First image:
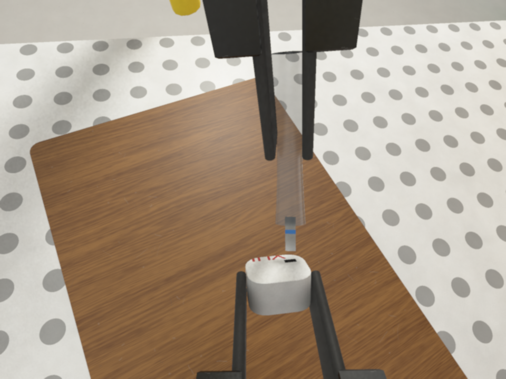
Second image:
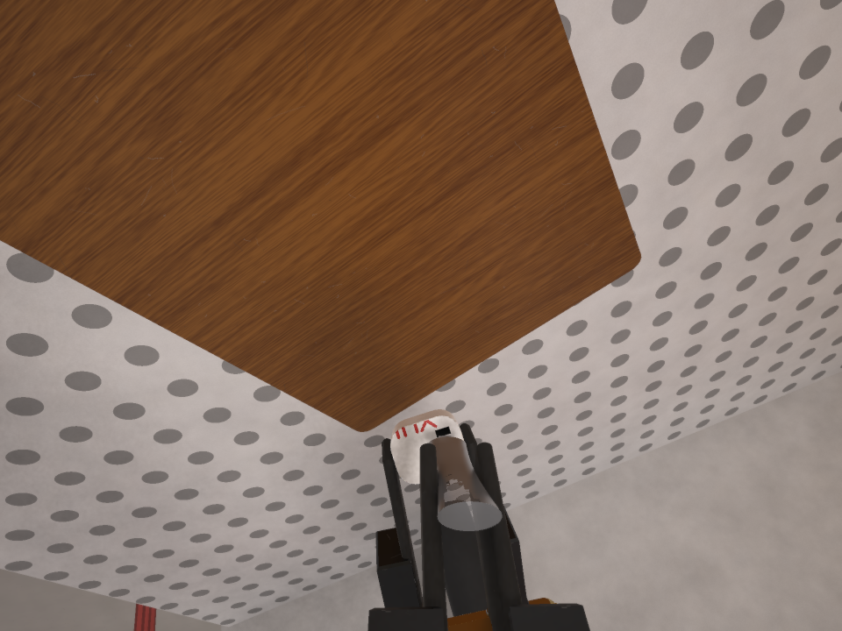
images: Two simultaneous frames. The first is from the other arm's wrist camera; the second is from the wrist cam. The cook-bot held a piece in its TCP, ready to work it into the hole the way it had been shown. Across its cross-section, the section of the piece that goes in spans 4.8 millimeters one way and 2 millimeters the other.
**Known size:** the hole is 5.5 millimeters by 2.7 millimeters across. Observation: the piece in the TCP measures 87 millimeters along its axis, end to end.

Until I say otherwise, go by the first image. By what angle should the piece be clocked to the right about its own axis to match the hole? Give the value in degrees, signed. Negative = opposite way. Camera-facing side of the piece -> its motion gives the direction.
17
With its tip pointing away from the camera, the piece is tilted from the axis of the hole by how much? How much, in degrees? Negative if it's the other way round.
-2
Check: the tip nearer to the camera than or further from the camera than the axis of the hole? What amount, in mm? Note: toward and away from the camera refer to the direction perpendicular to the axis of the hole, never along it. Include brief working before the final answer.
The first image: tip at (290, 250), hole at (290, 260)
The second image: tip at (444, 438), hole at (443, 432)
Let g be the gap along the axis, d the offset away from the first image's camera, and s the offset to the right in the first image
s ≈ 0.2 mm
In the first image it looks 4.9 mm out along the axis: 0.88 g + 0.48 d = 4.9
In the second image it looks 2.4 mm out along the axis: 0.21 g - 0.95 d + 0.23 s = 2.4
Solving: g = 6.2 mm, d = -1.1 mm
Answer: 1.1 mm nearer
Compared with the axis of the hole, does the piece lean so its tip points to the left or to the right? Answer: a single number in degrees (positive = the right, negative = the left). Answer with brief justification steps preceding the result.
Tip at (290, 250)
50 mm back along its center line: (289, 144)
If it were straight, that would be at (289, 144)
The difference has a component of 0.3 px to the left
At about 2.33 px/mm, that's 0.3 / 2.33 = 0.1 mm
Its back end leans asin(0.1 / 50) = 0° that way
Answer: 0
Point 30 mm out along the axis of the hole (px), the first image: (289, 201)
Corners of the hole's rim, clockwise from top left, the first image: (284, 259), (295, 258), (296, 261), (285, 262)
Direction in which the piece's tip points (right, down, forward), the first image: [0.04, 0.97, 0.24]
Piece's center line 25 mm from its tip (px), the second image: (449, 452)
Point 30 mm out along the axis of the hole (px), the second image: (448, 450)
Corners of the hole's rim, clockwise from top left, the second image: (435, 430), (448, 426), (450, 433), (437, 437)
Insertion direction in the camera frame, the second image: [-0.02, 0.02, 1.00]
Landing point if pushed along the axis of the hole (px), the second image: (443, 434)
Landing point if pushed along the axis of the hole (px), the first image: (290, 261)
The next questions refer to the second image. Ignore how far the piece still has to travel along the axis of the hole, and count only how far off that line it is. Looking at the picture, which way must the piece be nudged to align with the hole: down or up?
Up
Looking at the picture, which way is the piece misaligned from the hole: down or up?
Down
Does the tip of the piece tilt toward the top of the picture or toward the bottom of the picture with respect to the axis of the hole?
Down
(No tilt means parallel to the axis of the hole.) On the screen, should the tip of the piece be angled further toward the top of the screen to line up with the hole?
Yes
